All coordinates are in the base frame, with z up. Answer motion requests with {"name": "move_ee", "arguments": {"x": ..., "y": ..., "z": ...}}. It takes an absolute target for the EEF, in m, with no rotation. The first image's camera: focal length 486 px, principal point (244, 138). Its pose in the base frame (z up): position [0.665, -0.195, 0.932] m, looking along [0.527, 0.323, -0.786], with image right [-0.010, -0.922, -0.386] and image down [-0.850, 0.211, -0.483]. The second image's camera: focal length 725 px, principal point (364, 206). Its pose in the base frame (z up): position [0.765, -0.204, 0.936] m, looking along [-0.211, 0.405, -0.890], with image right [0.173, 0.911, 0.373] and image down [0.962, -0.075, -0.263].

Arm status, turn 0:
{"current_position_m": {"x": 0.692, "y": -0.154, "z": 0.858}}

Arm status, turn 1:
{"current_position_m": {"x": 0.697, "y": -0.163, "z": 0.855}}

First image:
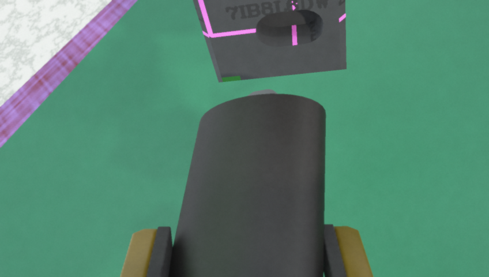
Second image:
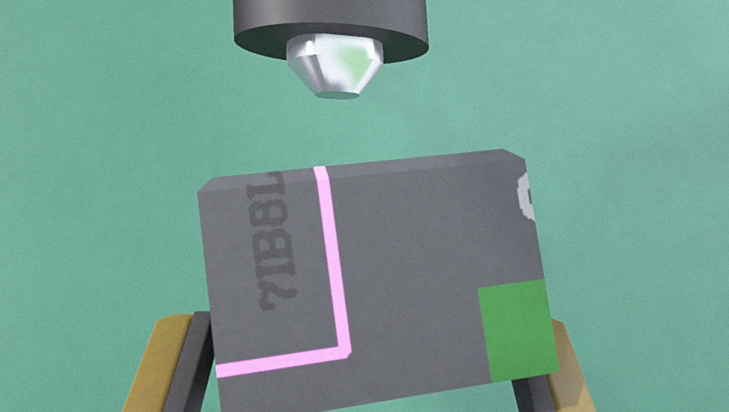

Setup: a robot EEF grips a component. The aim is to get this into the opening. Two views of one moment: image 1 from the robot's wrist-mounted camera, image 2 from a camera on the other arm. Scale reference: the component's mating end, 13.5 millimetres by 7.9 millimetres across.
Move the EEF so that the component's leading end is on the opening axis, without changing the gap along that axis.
{"name": "move_ee", "arguments": {"x": 0.697, "y": -0.171, "z": 0.859}}
